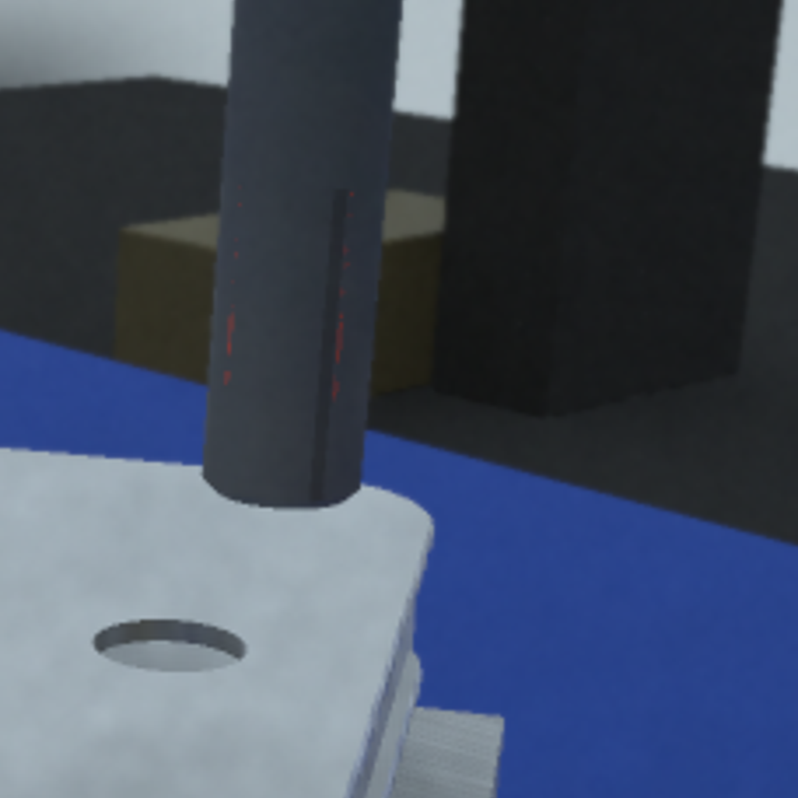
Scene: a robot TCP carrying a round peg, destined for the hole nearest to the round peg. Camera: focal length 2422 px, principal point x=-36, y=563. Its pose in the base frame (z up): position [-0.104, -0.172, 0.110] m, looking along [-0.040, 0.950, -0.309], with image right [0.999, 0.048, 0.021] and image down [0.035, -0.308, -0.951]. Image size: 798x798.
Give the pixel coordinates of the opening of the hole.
x=169, y=644
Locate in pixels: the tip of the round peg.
x=280, y=490
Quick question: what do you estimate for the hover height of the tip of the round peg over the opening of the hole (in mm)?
17.5
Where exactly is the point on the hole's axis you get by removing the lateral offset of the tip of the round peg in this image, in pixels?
x=178, y=463
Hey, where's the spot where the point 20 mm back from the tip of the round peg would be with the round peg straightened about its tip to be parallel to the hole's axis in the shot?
x=294, y=264
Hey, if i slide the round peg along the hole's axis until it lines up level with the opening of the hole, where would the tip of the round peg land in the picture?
x=268, y=677
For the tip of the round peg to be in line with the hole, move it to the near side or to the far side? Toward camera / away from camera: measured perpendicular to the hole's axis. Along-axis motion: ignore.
Far side
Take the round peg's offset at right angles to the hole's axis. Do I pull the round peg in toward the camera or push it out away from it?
Push it out away from the camera, 7.2 mm.
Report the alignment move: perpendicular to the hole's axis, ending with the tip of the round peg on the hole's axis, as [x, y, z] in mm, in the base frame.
[-8.6, 7.8, 0.0]
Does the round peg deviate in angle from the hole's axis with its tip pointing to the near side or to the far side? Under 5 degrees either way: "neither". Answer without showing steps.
neither
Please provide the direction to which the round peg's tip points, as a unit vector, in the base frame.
[-0.01, -0.01, -1.00]
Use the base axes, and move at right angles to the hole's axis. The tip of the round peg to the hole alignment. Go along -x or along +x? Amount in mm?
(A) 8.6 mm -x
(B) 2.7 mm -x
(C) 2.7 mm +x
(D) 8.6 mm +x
A
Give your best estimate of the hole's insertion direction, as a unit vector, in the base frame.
[0.00, 0.00, -1.00]
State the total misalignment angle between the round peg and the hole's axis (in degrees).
1
